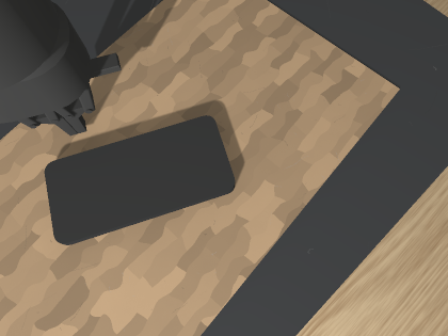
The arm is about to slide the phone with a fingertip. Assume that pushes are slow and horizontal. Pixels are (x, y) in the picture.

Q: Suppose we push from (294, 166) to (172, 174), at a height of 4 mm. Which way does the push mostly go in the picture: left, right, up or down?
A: left

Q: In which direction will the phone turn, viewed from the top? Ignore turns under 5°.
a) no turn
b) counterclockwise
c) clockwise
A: a
